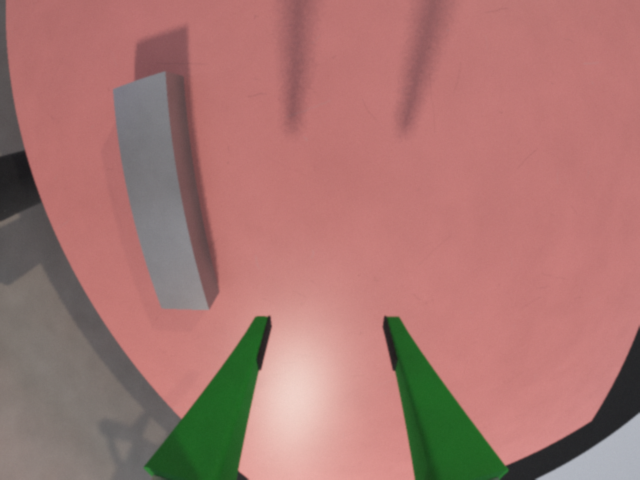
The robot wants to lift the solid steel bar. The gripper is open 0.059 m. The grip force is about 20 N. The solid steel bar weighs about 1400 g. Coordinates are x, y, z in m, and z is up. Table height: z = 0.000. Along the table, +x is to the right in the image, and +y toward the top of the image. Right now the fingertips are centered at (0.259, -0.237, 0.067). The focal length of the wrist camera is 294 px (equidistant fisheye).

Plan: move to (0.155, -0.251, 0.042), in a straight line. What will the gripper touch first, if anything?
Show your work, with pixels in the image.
Path of the gripper's tip: (327, 322) to (173, 306)
Height above the table: 0.067 m to 0.042 m
Nothing is in the way.
Answer: Nothing

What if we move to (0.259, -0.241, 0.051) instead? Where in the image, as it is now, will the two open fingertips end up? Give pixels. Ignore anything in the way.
(276, 310) and (378, 310)

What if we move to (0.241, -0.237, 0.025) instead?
(256, 280) and (345, 280)

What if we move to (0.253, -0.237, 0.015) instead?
(275, 273) and (362, 273)

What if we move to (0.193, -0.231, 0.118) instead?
(115, 363) and (233, 384)
